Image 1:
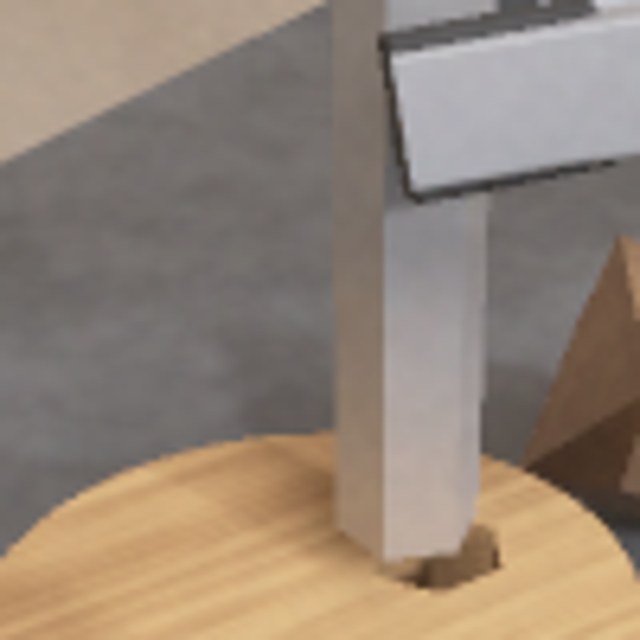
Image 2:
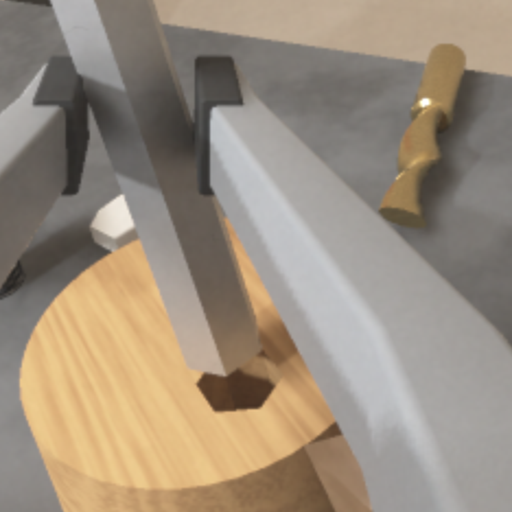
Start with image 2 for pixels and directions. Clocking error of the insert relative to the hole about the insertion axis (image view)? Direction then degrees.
CW 23 deg

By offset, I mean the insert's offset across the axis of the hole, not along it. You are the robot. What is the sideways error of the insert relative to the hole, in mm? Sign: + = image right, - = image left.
-1.2 mm

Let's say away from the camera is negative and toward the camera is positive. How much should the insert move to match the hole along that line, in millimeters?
+3.8 mm

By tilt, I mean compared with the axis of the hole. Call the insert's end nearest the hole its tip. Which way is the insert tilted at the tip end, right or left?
Right

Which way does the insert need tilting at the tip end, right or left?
Left

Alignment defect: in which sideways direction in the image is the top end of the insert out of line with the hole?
Left
